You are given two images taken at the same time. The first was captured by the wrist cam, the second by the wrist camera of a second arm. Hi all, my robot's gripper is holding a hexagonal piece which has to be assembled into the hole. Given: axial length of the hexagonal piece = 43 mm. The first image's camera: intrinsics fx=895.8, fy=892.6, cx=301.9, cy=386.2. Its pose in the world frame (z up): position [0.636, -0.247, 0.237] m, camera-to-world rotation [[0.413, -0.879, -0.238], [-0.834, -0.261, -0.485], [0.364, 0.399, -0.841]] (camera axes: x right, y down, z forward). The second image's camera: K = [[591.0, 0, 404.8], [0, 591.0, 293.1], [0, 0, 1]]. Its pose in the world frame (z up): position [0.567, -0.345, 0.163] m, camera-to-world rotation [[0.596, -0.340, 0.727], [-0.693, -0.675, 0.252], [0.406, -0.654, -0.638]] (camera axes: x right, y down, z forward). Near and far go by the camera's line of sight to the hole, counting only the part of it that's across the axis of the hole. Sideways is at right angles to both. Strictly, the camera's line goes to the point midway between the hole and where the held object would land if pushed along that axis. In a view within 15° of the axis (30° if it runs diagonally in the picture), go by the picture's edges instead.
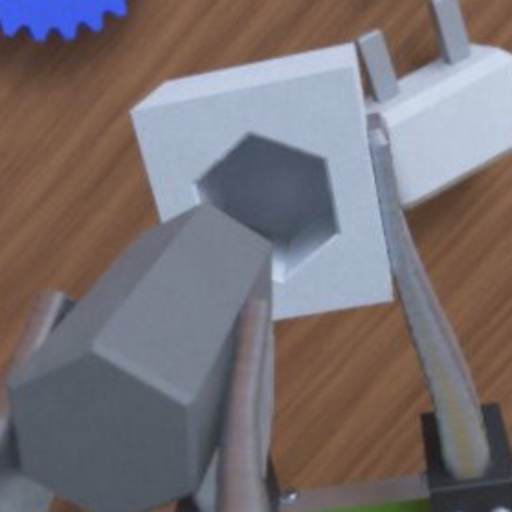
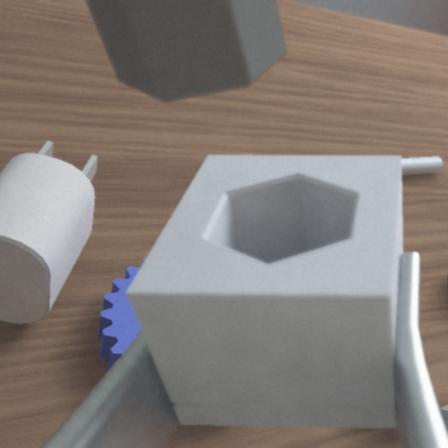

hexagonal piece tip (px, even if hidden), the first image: (208, 273)
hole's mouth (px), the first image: (266, 209)
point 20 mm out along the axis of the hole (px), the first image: (252, 252)
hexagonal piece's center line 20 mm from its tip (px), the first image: (168, 335)
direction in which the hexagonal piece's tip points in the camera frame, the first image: [0.14, -0.47, 0.87]
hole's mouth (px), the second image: (284, 213)
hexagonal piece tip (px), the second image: (206, 71)
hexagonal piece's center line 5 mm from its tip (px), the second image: (193, 28)
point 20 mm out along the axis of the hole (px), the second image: (261, 80)
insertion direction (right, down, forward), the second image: [0.01, 0.76, 0.65]
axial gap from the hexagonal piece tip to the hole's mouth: 22 mm
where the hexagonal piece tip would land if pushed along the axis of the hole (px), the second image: (240, 218)
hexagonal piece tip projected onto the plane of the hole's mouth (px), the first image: (229, 225)
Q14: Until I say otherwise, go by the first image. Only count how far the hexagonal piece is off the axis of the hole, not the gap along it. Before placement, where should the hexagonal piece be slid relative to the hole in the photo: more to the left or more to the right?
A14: It should be slid more to the right.
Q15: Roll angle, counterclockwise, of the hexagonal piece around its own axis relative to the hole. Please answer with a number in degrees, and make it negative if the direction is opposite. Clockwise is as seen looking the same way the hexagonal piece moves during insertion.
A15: -13
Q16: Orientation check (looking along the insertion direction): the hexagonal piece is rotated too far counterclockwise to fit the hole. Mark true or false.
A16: False
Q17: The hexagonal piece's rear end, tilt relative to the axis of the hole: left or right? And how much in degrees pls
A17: 4° left
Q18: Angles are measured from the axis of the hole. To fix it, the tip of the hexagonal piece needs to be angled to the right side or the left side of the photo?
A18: It needs to be angled to the left side.
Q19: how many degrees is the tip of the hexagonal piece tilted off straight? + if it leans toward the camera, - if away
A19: +2°
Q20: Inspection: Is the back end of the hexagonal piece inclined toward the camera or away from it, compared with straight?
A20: The back end is inclined 2° away from the camera.
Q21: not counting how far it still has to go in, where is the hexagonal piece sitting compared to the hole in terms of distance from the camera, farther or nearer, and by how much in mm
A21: farther, 5 mm
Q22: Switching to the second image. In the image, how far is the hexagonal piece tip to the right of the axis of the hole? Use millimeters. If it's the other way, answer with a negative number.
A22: -6
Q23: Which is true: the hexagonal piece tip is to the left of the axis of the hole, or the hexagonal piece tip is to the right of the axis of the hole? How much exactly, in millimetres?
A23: 6 mm left
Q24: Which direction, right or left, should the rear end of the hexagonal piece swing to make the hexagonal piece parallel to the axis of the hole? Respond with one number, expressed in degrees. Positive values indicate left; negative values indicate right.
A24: -4
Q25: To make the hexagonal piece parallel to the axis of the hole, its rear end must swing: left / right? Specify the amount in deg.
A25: 4° right
